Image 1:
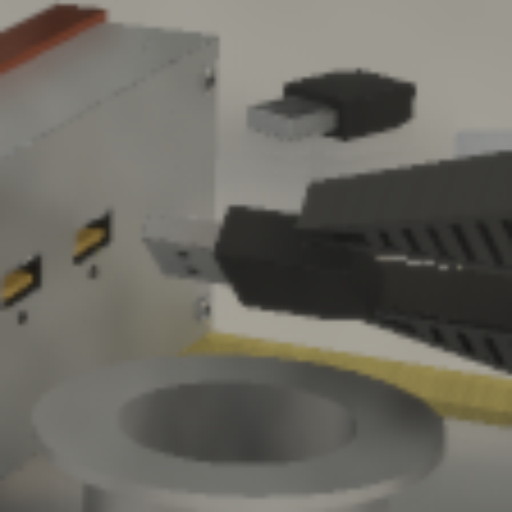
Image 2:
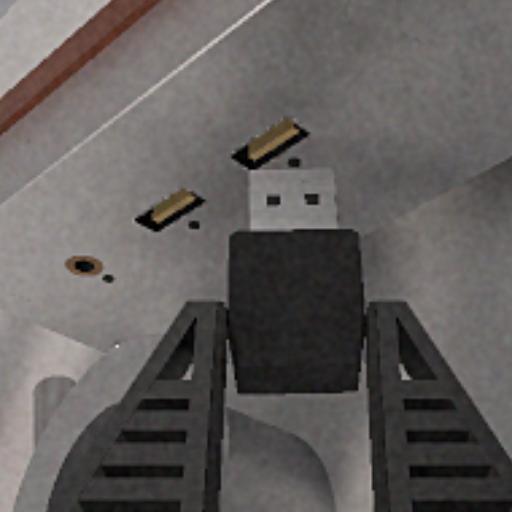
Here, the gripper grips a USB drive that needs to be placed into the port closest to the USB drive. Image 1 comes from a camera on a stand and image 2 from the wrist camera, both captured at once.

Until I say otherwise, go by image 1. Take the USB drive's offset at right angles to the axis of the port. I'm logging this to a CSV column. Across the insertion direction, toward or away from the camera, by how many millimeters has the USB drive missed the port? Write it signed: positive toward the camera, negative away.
-4.0

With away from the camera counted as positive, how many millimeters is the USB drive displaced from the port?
4.0 mm

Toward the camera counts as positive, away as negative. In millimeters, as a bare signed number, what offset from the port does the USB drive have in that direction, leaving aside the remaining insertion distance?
-4.0

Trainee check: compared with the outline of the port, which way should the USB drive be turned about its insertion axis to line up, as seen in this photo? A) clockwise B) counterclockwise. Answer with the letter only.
B

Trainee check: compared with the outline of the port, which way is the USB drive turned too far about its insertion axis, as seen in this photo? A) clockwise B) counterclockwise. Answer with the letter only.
A
